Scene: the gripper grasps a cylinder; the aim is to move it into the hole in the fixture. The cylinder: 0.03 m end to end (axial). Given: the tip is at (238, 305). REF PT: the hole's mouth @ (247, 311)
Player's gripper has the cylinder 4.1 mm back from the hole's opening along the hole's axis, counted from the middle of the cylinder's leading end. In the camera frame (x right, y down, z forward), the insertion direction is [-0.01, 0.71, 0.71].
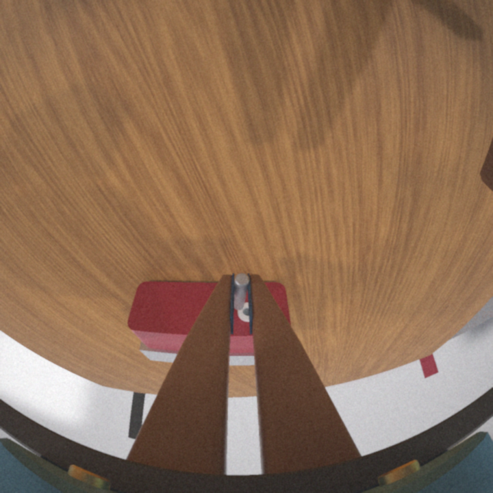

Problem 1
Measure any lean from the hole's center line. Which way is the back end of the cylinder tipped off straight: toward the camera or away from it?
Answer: The back end is tipped toward the camera.

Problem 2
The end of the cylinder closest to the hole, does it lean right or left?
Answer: It leans left.

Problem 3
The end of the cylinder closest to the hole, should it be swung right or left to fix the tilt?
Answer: It should be swung right.
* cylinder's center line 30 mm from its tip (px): (241, 279)
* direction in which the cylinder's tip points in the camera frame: [-0.06, 0.51, 0.86]
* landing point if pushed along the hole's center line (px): (238, 310)
